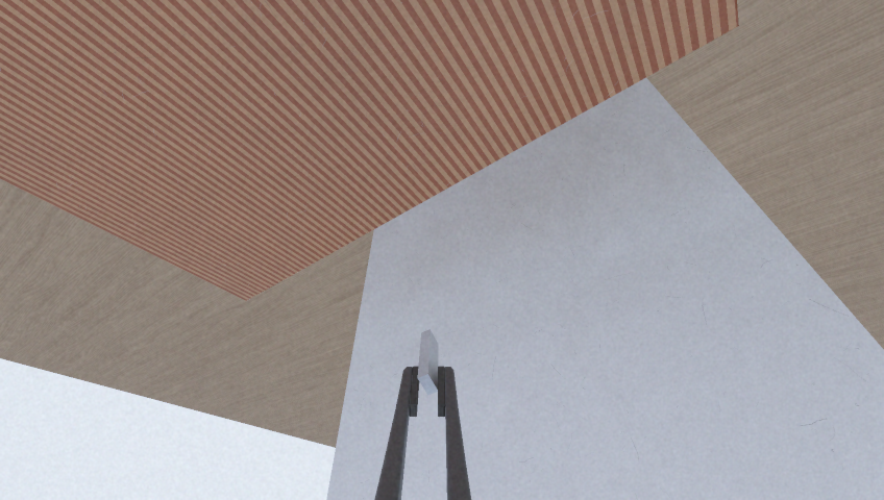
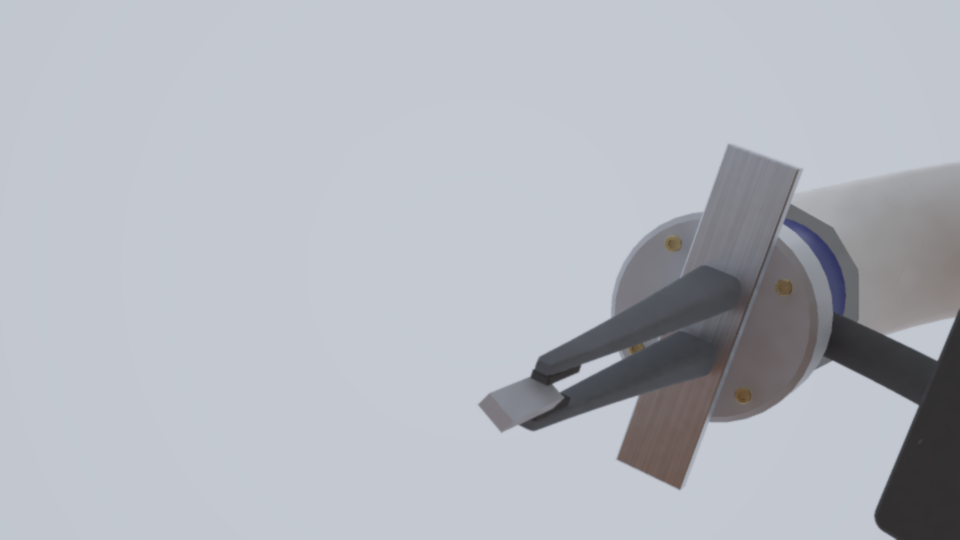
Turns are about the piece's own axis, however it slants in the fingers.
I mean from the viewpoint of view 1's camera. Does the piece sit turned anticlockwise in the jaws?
Yes
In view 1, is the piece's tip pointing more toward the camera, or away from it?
Away
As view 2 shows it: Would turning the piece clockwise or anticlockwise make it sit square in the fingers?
Anticlockwise
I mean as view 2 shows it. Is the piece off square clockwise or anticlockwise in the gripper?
Clockwise
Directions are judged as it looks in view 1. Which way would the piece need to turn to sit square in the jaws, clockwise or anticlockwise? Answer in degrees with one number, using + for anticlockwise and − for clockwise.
-26
